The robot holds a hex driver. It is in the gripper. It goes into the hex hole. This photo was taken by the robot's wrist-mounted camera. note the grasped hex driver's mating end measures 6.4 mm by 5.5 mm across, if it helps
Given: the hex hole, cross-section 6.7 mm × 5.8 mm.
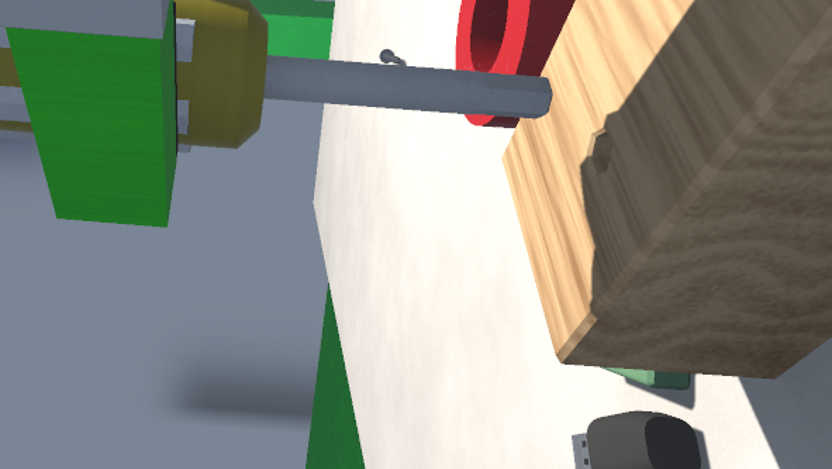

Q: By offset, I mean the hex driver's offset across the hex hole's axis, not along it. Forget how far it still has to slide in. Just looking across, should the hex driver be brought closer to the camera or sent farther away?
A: farther away
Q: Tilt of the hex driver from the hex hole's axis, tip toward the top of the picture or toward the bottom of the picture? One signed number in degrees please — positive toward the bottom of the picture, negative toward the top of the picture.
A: +0.7
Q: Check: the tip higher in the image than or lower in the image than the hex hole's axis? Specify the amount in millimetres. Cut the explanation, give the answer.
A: higher, 7 mm
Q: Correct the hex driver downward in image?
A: Yes
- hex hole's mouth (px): (598,152)
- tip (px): (544,98)
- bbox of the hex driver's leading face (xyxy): [535, 78, 553, 118]
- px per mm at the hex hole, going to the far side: 3.4
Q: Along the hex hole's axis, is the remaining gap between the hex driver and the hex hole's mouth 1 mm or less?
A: no
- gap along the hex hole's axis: 9 mm
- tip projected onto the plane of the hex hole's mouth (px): (608,102)
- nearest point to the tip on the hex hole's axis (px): (535,148)
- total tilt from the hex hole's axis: 1.2°
